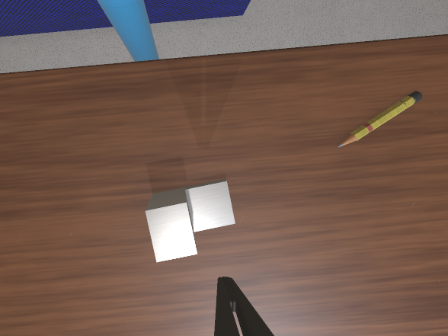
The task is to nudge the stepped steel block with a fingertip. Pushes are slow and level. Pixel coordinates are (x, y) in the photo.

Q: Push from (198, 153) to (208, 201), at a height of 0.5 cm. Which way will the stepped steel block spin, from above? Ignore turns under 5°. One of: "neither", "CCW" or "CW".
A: CW
